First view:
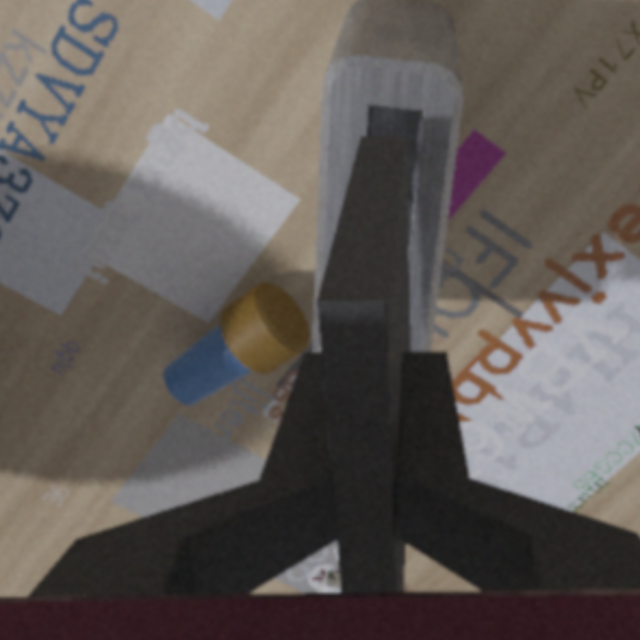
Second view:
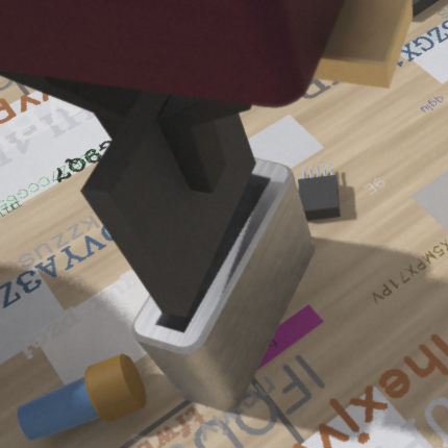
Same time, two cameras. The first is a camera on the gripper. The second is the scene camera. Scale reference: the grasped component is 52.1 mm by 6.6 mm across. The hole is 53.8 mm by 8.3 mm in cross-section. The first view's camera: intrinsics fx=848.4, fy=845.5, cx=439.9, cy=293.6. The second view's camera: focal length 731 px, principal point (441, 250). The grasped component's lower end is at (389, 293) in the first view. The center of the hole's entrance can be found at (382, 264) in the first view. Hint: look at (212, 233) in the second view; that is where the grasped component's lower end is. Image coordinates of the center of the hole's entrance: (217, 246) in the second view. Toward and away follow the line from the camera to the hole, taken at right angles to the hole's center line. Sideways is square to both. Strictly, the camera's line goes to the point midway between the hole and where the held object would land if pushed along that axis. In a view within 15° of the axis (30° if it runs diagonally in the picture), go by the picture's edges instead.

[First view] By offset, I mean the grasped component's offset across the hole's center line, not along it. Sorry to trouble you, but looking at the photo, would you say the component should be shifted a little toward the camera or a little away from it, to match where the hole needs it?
toward

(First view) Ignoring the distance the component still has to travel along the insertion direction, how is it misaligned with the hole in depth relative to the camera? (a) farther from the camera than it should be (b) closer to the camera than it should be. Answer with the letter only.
a

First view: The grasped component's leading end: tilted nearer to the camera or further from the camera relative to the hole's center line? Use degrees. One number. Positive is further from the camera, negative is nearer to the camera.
2

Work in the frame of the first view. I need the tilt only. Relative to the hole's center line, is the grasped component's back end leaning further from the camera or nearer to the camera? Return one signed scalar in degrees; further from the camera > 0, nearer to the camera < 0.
-2

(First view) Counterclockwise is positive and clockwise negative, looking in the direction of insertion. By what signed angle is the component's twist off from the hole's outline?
+6°

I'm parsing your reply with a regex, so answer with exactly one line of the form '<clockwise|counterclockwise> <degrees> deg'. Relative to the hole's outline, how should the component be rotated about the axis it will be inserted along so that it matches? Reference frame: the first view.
clockwise 6 deg

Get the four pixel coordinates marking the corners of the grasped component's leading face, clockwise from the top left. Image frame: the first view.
(360, 135), (406, 135), (412, 423), (374, 423)

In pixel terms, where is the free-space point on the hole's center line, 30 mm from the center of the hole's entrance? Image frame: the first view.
(373, 370)

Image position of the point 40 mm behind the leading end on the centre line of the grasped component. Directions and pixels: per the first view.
(369, 458)

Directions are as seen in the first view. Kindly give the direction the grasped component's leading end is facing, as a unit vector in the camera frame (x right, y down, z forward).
[0.00, -0.49, 0.87]

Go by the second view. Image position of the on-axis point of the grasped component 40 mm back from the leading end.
(162, 128)

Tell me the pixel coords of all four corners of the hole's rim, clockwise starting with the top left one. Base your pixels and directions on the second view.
(245, 172), (270, 178), (183, 332), (156, 324)

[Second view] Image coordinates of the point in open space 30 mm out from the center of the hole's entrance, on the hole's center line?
(184, 179)

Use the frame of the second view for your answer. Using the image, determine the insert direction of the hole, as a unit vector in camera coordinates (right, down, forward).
[0.01, 0.55, 0.84]

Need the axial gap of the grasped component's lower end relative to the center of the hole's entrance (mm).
8.1 mm

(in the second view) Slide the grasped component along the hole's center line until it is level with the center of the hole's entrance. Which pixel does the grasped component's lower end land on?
(220, 249)

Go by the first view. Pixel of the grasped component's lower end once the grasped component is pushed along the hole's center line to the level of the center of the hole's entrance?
(391, 268)
